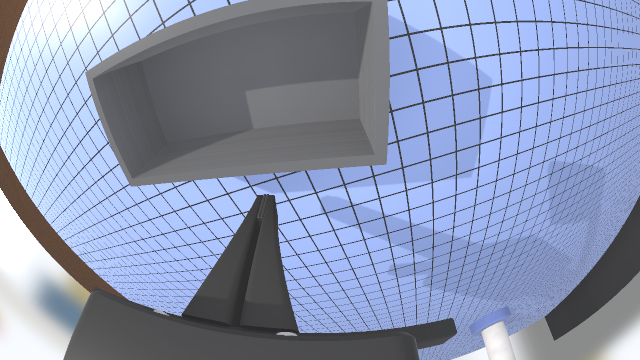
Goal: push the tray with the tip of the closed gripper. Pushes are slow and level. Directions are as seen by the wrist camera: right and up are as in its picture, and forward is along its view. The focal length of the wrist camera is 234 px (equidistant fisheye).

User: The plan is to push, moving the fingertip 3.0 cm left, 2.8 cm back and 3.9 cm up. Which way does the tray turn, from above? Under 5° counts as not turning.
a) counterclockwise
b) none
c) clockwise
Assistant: c
